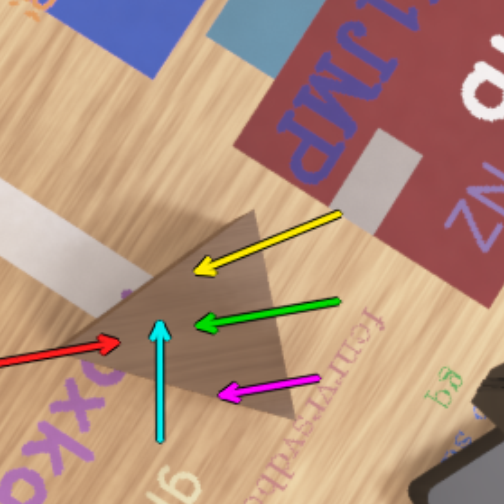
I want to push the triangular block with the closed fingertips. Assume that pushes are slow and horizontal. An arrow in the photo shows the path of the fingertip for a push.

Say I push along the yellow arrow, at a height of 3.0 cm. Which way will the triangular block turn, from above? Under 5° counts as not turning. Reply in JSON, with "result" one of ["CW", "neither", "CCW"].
{"result": "CCW"}

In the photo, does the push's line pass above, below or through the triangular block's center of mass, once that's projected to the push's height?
Above it

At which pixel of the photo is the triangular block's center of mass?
(191, 327)

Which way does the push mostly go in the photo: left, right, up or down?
left

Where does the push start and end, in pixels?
From (338, 213) to (197, 271)
